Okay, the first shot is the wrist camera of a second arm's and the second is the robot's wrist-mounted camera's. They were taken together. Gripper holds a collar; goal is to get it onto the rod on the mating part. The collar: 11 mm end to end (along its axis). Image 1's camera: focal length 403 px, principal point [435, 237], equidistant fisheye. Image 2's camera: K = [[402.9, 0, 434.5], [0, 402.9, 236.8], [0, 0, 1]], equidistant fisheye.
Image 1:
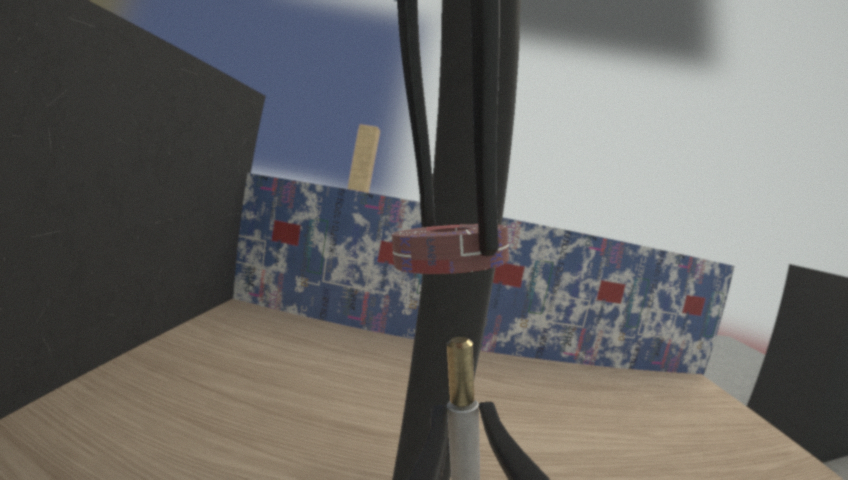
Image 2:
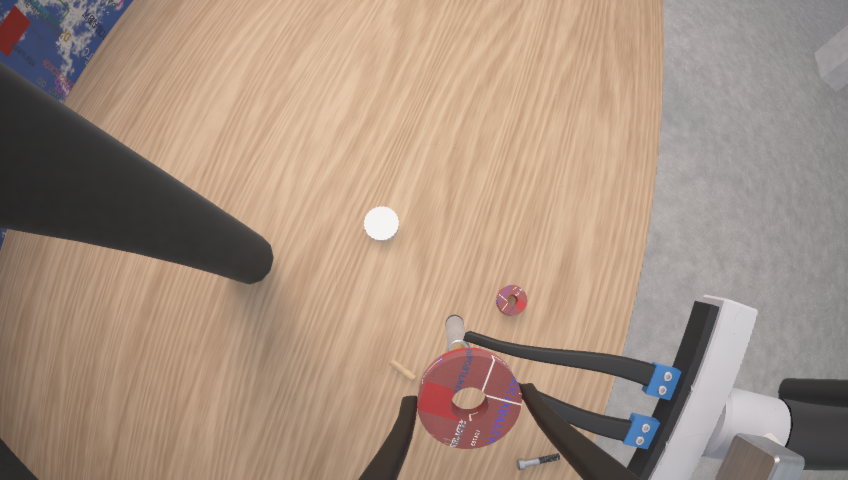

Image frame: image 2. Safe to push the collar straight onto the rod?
Not yet. Shift the collar 1.9 mm toward the viewer. Then guide it straight on.

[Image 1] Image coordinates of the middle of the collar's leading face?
[451, 262]

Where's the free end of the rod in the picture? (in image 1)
[459, 339]

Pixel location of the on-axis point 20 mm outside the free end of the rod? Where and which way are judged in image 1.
[456, 284]

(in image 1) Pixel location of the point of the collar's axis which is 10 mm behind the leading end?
[449, 232]

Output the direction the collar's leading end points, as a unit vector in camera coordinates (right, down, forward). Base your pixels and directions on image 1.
[0.07, 0.99, 0.10]

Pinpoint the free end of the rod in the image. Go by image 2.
[461, 367]

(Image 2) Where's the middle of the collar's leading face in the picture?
[468, 393]

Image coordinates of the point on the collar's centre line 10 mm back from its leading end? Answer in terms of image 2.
[469, 403]

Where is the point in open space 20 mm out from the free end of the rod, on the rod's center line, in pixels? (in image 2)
[464, 382]

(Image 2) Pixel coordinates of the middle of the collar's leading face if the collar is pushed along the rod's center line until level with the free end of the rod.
[463, 370]

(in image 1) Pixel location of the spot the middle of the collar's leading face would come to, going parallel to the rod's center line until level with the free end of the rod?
[455, 341]

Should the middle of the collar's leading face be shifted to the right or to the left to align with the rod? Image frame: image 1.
right

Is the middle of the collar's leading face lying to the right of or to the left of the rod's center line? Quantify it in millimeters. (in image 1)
left, 1.3 mm
